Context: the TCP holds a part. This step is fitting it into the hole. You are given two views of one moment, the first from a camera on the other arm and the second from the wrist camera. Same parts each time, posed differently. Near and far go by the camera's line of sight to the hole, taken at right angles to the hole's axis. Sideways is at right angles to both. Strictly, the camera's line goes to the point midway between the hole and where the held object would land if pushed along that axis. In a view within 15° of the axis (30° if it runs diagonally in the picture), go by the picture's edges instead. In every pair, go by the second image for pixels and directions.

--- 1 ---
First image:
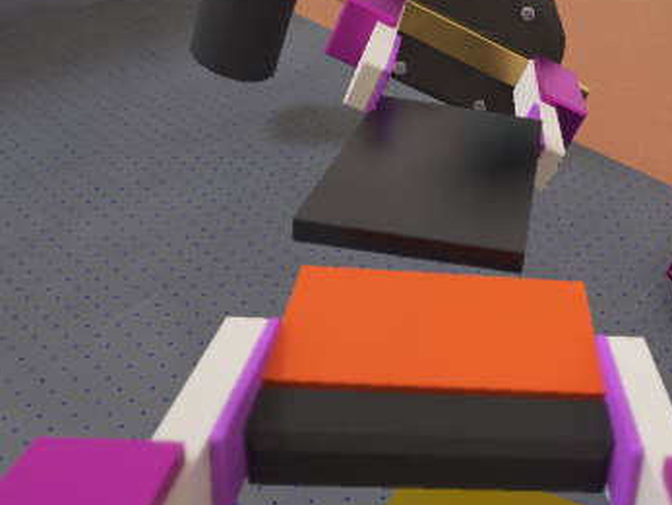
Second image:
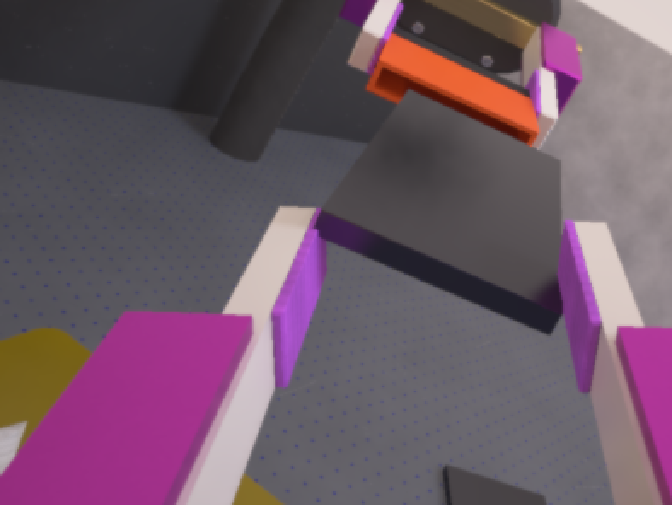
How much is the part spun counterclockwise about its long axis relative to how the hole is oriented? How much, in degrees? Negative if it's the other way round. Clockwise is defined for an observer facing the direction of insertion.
1
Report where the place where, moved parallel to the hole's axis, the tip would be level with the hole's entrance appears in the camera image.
[481, 116]

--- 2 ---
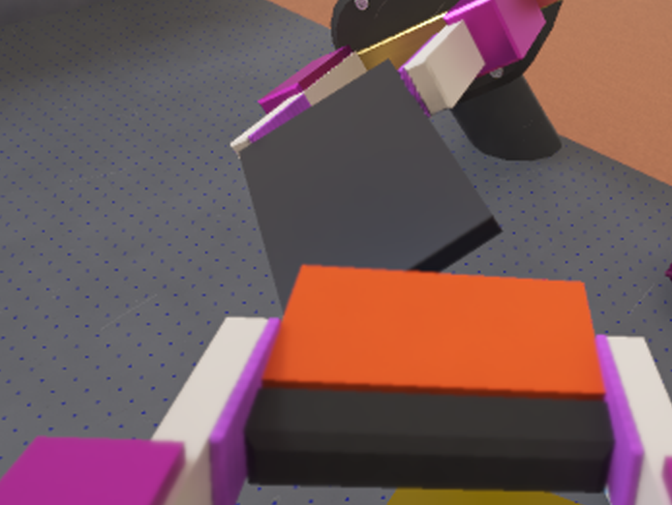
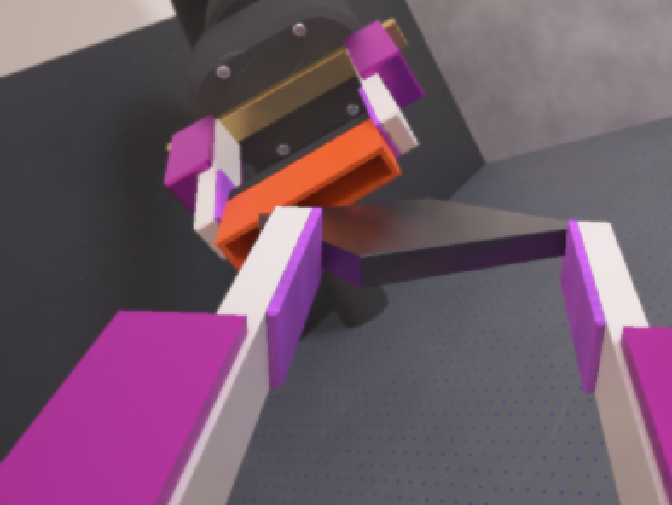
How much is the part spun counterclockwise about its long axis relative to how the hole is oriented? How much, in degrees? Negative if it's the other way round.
-32
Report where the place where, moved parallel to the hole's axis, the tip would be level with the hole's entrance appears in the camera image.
[347, 203]

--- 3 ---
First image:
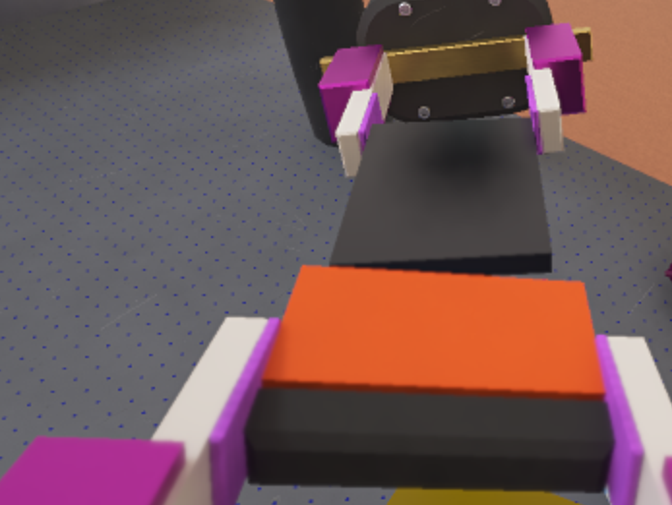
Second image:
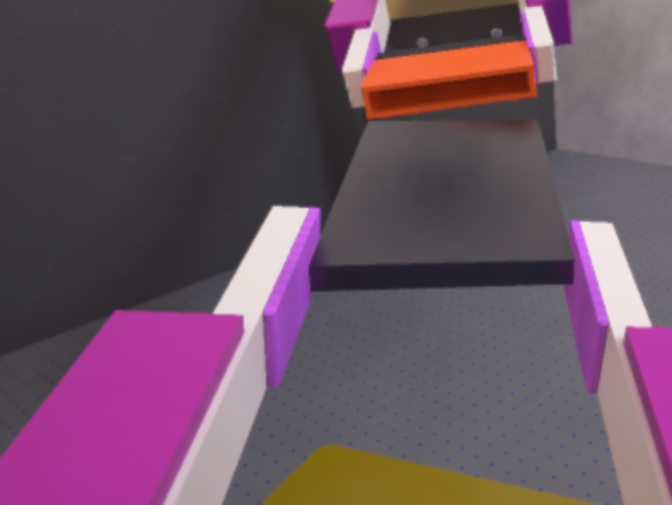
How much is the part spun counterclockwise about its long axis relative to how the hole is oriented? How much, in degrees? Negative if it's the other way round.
-8
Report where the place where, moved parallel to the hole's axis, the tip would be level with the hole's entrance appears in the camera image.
[455, 109]

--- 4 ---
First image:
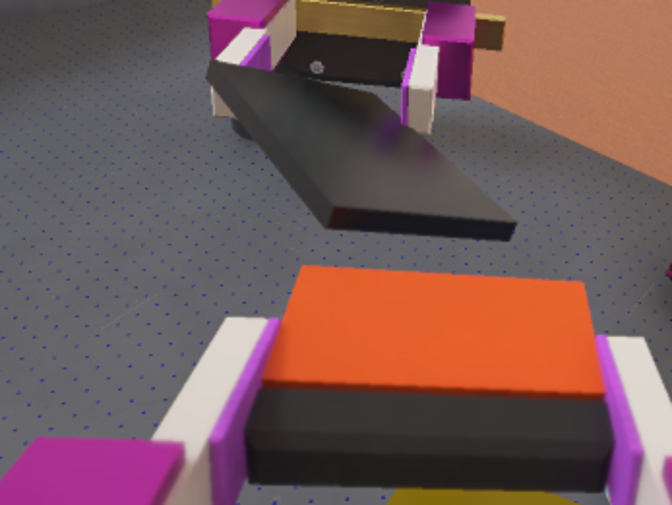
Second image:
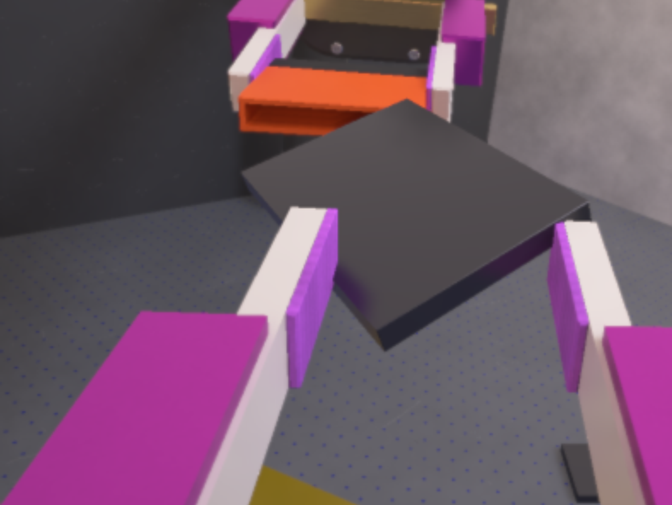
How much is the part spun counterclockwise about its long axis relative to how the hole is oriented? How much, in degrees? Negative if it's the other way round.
18
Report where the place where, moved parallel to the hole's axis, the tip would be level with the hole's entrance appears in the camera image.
[345, 113]

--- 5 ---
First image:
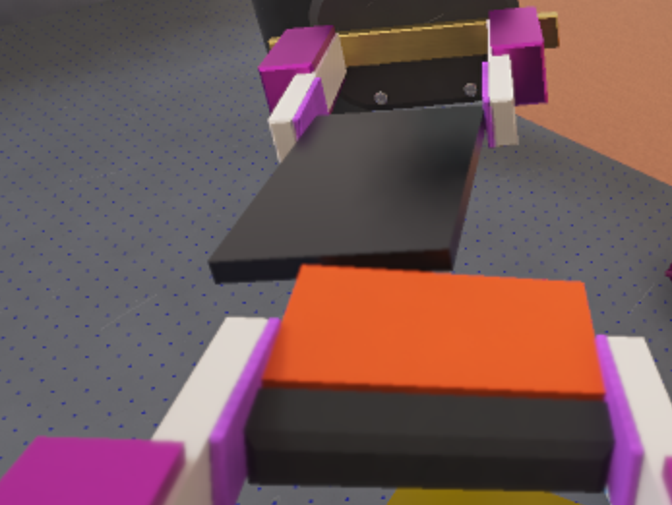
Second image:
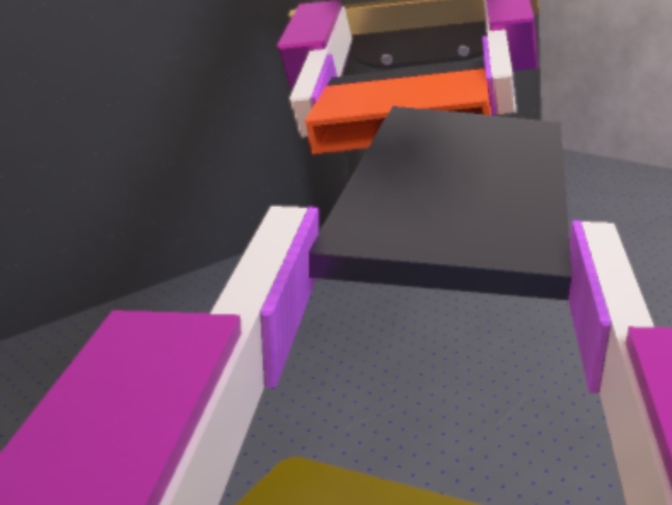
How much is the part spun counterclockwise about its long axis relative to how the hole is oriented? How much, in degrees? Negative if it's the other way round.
-11
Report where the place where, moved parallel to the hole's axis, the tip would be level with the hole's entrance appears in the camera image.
[476, 115]
